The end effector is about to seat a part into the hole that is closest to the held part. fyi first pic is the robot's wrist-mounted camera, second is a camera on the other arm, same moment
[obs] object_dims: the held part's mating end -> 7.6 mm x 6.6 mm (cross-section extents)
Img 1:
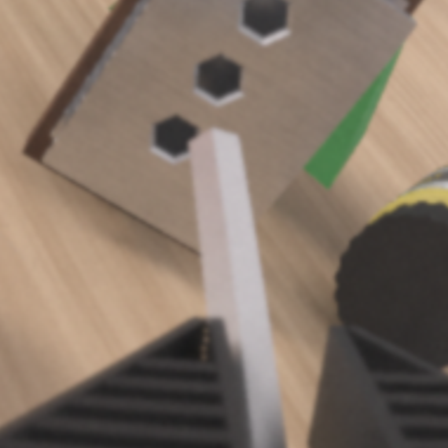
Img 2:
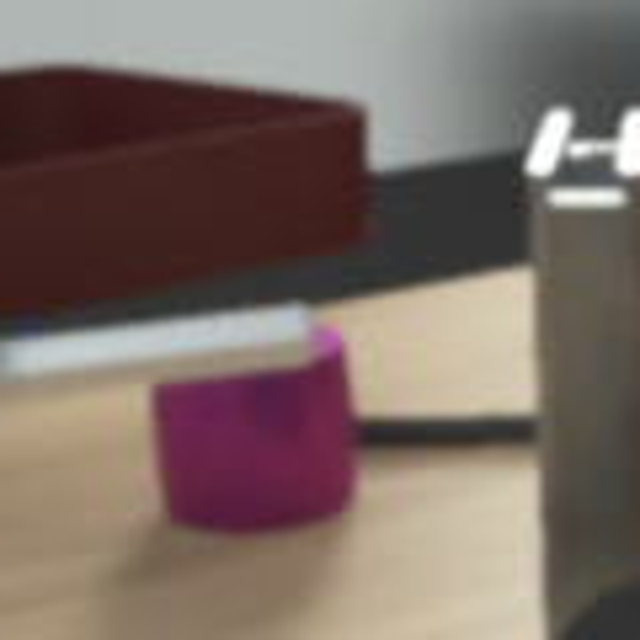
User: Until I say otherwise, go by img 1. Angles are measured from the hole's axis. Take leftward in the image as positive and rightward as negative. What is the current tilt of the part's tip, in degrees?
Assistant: 7°
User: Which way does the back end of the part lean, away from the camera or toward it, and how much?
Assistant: Away from the camera, 8 degrees.
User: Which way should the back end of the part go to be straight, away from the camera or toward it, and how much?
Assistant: Toward the camera, 8 degrees.
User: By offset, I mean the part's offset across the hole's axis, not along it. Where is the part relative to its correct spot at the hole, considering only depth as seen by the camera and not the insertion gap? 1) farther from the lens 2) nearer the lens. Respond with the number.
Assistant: 2
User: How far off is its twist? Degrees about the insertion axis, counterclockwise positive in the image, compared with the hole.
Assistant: +10
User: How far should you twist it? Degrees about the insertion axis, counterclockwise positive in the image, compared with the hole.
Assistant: -10
